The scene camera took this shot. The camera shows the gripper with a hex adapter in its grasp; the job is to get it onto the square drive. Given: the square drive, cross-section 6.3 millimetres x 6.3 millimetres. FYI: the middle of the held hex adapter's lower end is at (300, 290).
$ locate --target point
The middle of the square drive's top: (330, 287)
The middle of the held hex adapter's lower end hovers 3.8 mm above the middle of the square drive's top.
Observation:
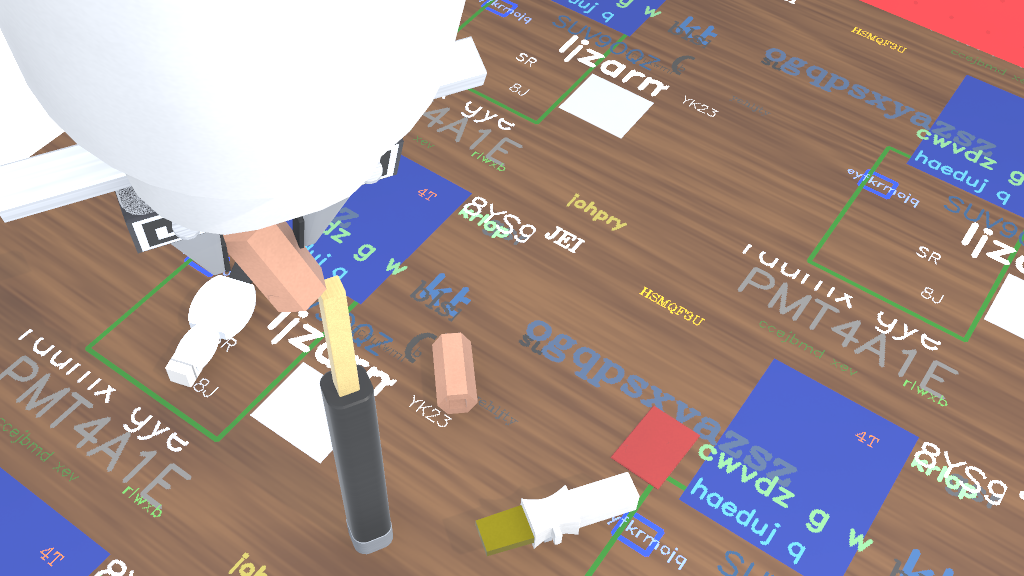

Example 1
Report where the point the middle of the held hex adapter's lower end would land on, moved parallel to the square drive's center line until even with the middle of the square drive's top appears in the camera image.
(302, 299)
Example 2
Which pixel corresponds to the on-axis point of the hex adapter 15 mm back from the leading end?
(272, 255)
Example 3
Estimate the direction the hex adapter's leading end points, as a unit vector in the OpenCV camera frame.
[0.32, 0.58, 0.75]
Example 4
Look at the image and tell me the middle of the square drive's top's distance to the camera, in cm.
29.3 cm
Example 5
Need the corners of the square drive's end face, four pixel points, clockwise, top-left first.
(314, 282), (338, 275), (346, 292), (322, 300)
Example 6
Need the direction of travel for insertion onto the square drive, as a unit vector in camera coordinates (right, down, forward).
[-0.03, 0.61, 0.79]
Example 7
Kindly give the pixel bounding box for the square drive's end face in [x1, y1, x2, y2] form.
[314, 275, 346, 300]
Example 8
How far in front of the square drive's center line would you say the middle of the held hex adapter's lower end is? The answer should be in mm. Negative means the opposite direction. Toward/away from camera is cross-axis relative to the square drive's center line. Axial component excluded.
2.2
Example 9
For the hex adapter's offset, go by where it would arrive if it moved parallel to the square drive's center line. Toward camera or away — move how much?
2.2 mm away from the camera.
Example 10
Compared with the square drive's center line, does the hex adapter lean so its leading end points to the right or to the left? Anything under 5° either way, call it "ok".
right
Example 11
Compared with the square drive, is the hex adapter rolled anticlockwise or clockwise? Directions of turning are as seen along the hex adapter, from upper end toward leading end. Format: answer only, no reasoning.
clockwise
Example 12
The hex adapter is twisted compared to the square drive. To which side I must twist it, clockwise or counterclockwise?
Counterclockwise
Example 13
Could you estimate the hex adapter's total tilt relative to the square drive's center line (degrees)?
21
